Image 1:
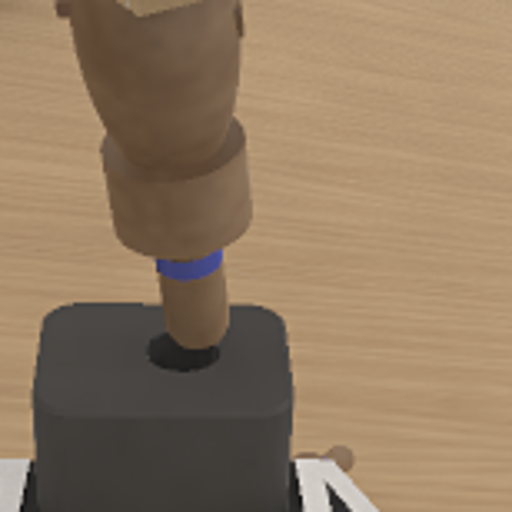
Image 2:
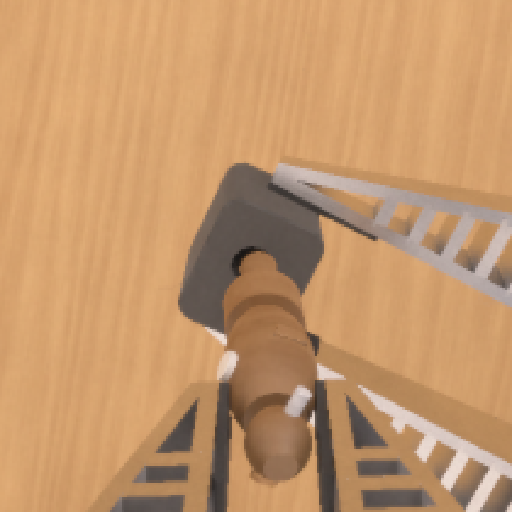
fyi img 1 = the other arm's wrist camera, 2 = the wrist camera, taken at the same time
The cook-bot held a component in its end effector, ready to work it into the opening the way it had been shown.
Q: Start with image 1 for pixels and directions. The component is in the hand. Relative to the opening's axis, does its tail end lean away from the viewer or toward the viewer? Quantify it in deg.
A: Toward, 7°
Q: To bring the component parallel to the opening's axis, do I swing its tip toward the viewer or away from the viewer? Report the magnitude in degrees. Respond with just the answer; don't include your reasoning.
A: Toward, 7°
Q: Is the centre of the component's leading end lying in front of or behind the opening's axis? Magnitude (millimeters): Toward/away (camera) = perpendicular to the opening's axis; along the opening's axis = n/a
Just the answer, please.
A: In front, 0.5 mm
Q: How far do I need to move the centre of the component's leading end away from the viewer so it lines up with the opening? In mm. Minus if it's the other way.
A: 0.5
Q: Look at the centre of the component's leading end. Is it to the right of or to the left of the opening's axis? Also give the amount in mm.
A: Right, 2.0 mm
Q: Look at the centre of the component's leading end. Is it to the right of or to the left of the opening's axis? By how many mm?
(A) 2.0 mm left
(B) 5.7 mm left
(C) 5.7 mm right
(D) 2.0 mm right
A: D
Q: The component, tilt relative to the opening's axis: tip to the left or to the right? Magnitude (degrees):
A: Right, 7°
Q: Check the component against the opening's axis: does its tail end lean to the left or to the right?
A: Left
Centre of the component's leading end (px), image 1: [199, 333]
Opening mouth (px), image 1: [182, 350]
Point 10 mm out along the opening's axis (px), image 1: [184, 279]
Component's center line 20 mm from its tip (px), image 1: [180, 195]
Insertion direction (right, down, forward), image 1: [-0.05, 0.84, 0.53]
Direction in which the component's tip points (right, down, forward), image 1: [0.08, 0.77, 0.64]
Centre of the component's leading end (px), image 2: [258, 263]
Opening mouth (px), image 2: [252, 266]
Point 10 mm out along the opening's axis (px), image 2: [251, 281]
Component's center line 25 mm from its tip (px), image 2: [264, 323]
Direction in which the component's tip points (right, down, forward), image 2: [-0.13, -0.46, 0.88]
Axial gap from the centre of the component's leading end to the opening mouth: 2.8 mm
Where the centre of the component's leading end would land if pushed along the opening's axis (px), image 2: [258, 259]
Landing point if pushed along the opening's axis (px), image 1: [198, 352]
